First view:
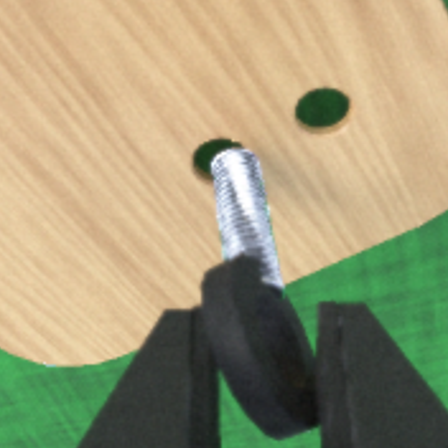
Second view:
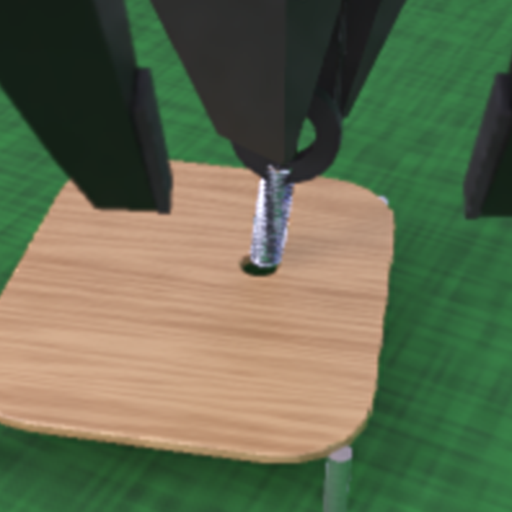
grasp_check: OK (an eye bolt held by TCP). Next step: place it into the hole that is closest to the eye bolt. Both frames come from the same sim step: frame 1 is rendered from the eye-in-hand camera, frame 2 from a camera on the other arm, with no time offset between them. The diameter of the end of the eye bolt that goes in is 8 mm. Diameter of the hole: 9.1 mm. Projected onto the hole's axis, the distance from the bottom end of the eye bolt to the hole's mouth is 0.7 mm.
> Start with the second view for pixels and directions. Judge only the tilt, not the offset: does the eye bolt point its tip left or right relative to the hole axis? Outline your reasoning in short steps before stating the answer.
Tip at [265, 257]
20 mm back along its center line: [276, 188]
If it were straight, that would be at [268, 188]
The difference has a component of 8.8 px right
At about 4.33 px/mm, that's 8.8 / 4.33 = 2.0 mm
Its rear end leans asin(2.0 / 20) = 6° that way, so its tip points left
Answer: left
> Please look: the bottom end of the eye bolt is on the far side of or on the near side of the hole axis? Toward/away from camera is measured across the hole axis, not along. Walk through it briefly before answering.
The second view: tip at [265, 257], hole at [259, 264]
The first view: tip at [235, 165], hole at [221, 162]
Let g be the gap along the axis, d the offset away from the second view's camera, and s the offset to the right in the second view
s ≈ 1.4 mm
In the second view it looks 1.6 mm out along the axis: 0.81 g + 0.59 d = 1.6
In the first view it looks 0.5 mm out along the axis: 0.61 g - 0.46 d + 0.64 s = 0.5
Solving: g = 0.7 mm, d = 1.8 mm
Answer: far side
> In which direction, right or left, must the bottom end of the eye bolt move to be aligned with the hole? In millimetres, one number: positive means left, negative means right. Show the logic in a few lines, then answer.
Tip at [265, 257], hole at [259, 264]
Gap along the axis ≈ 0.7 mm
Pushed straight in, it lands at [265, 260]
Its miss has a component of 5.9 px right
Scale that way ≈ 4.15 px/mm
Offset = 5.9 / 4.15 = 1.4 mm
Answer: 1.4
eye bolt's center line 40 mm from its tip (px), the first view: [270, 372]
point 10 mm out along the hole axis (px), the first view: [223, 202]
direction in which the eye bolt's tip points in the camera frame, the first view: [-0.21, -0.74, 0.64]
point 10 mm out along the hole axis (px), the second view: [260, 230]
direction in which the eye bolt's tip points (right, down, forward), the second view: [-0.14, 0.81, 0.58]
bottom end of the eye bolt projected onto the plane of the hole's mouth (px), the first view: [235, 162]
